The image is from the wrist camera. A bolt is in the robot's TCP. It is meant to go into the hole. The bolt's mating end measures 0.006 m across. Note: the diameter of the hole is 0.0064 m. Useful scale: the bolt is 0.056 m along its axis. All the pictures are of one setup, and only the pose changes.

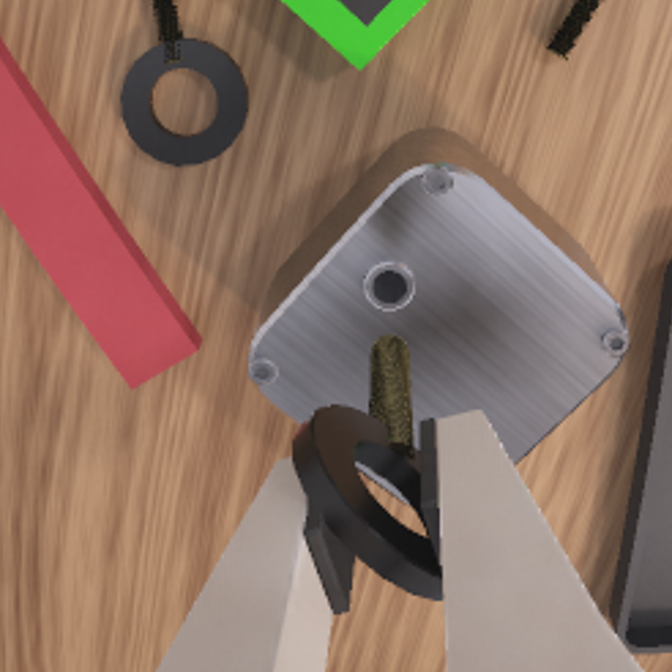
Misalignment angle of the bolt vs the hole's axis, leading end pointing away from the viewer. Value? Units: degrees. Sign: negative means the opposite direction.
0
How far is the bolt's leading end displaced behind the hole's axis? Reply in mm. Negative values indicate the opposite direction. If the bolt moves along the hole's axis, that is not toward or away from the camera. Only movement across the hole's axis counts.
0
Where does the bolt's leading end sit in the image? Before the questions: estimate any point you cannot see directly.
(389, 351)
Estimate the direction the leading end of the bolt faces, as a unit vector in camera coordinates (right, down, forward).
[-0.06, -0.44, 0.90]

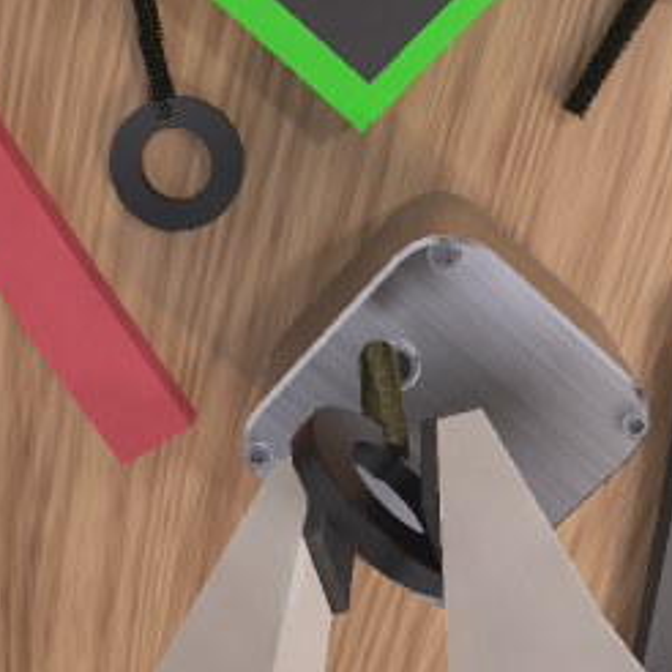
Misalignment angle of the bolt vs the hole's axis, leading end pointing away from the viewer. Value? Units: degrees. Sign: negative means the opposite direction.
-1
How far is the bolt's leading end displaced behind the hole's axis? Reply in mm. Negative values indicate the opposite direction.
-7
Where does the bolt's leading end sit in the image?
(378, 356)
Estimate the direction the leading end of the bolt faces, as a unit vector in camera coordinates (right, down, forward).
[-0.10, -0.42, 0.90]

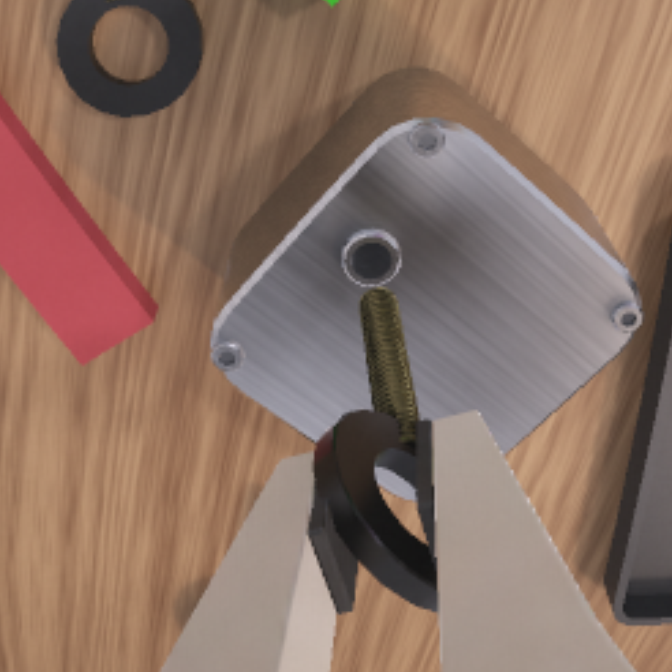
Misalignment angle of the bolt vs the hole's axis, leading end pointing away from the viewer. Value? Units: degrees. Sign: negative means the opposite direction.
-8
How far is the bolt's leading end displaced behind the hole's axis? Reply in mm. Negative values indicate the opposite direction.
3
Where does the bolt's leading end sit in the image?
(378, 302)
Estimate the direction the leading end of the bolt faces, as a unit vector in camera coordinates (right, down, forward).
[-0.15, -0.63, 0.76]
